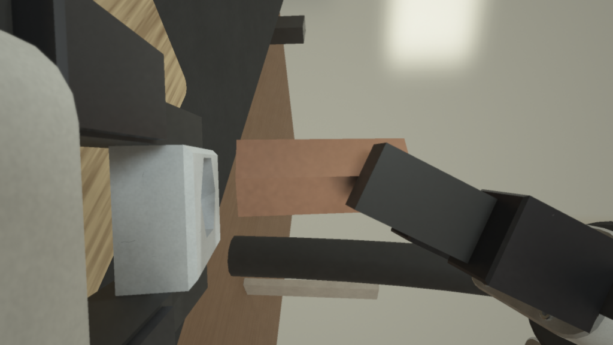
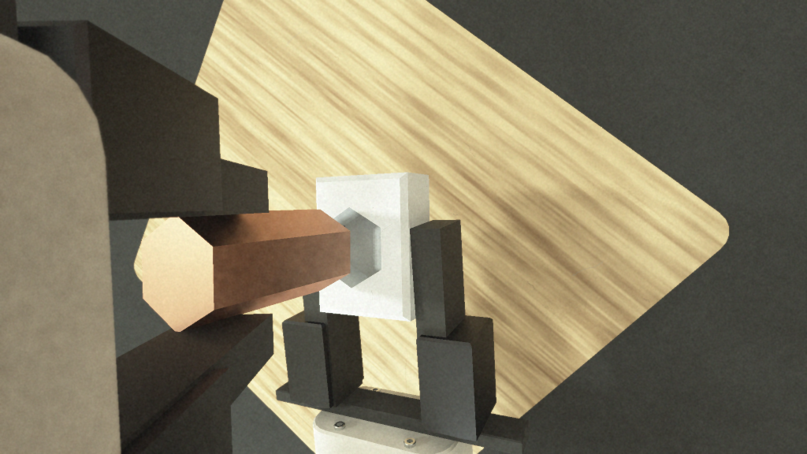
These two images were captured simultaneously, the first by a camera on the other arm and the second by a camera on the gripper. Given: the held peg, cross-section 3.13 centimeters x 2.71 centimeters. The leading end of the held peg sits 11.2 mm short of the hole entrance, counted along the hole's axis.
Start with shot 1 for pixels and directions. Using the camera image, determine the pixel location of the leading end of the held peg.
[239, 177]
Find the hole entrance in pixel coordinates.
[209, 195]
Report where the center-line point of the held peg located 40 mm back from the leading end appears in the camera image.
[343, 175]
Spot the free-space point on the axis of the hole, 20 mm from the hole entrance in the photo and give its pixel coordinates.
[263, 193]
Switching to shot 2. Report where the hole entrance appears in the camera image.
[350, 247]
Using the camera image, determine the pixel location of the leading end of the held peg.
[320, 250]
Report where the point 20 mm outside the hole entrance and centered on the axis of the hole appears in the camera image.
[319, 253]
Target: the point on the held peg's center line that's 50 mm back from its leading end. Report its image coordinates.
[212, 267]
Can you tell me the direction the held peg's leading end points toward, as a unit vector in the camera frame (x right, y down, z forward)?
[0.44, -0.05, 0.90]
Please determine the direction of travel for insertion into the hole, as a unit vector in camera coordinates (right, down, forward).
[0.45, -0.05, 0.89]
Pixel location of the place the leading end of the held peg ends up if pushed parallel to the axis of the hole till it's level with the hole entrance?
[337, 247]
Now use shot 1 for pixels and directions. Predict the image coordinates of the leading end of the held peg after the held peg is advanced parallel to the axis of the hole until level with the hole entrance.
[208, 178]
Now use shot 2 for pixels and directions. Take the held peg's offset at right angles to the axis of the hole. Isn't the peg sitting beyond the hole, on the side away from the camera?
Yes
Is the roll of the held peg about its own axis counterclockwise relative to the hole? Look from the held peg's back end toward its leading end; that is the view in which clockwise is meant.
No
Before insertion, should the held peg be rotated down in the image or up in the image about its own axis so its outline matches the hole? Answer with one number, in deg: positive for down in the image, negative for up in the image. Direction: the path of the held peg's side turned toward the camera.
-2
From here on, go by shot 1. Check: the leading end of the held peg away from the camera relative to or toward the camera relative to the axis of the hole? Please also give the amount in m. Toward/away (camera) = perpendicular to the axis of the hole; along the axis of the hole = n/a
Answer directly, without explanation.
Toward, 0.0004 m
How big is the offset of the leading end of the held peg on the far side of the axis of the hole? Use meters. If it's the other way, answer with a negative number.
-0.0004
